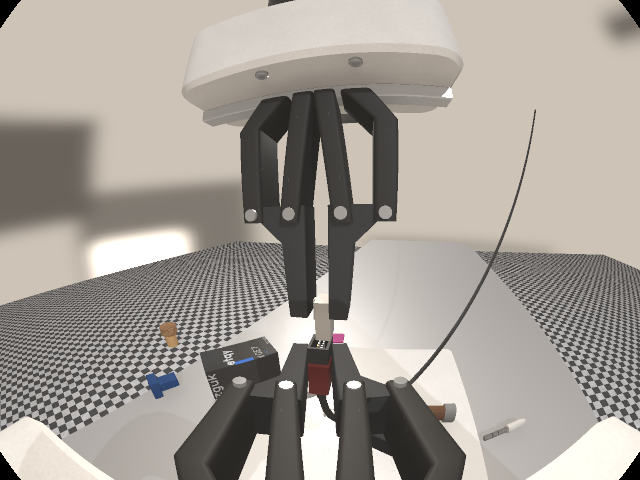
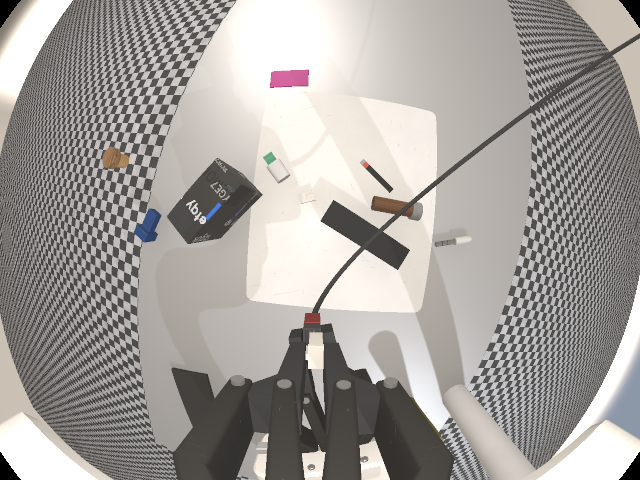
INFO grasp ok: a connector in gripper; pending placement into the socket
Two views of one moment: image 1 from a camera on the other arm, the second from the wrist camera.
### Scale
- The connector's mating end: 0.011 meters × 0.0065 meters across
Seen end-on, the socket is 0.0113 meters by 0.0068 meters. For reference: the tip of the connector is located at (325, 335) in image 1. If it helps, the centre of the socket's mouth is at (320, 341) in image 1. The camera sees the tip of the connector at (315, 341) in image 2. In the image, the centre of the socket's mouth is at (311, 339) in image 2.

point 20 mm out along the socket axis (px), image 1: (319, 300)
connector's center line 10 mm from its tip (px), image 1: (324, 315)
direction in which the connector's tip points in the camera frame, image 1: [0.02, 1.00, 0.09]
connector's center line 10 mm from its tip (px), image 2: (315, 350)
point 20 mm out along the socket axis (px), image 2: (311, 357)
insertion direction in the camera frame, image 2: [-0.02, 0.00, 1.00]
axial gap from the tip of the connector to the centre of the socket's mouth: 3.2 mm
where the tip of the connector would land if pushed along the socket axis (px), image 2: (315, 339)
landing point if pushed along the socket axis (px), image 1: (325, 341)
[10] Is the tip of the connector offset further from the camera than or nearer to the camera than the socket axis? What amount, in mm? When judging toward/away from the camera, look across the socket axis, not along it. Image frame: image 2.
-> nearer, 0.4 mm
